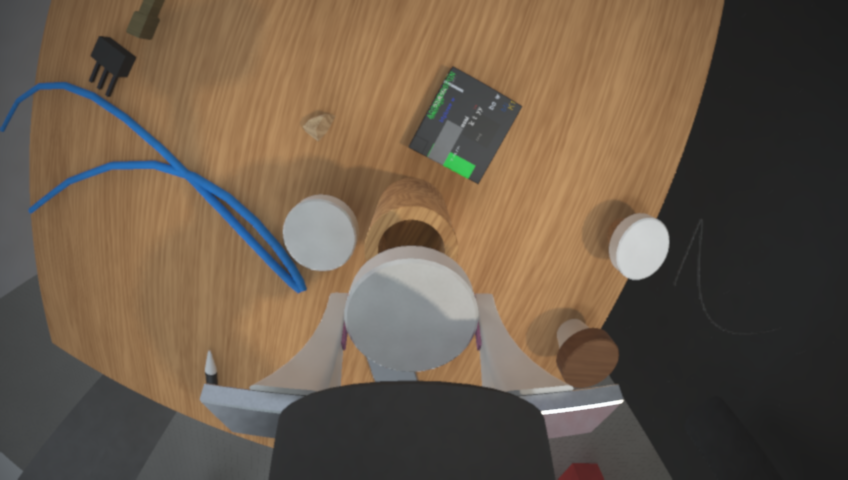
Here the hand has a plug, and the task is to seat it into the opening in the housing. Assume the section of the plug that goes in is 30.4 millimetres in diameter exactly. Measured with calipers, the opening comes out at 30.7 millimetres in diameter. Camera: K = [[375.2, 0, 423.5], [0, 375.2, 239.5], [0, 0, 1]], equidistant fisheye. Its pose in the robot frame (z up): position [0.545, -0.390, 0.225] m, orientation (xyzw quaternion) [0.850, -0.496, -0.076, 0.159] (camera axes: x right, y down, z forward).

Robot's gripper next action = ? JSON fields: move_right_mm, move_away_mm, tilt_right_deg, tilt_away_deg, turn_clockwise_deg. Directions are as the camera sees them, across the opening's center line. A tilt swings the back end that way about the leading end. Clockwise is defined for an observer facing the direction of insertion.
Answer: {"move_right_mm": -0.1, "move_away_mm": 0.0, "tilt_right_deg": 0, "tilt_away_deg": 0, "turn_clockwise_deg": 0}

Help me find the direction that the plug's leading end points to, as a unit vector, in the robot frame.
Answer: [0.00, 0.00, -1.00]

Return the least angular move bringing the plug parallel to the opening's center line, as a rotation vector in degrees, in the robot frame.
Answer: [0, 0, 0]

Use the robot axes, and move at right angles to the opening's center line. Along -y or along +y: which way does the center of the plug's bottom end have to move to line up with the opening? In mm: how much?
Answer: +y, 0.1 mm

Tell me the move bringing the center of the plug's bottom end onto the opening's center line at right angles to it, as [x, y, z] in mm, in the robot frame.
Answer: [-0.1, 0.1, 0.0]
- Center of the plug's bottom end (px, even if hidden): x=411, y=276
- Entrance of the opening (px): x=411, y=251
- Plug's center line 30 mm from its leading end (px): x=411, y=317
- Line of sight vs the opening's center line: 22°
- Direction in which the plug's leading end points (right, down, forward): [-0.03, -0.34, 0.94]
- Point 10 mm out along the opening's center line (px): x=411, y=260
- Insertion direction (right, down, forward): [-0.03, -0.34, 0.94]
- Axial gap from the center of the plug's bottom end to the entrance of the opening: 26.0 mm
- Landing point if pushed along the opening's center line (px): x=411, y=251
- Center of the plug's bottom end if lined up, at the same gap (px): x=411, y=276
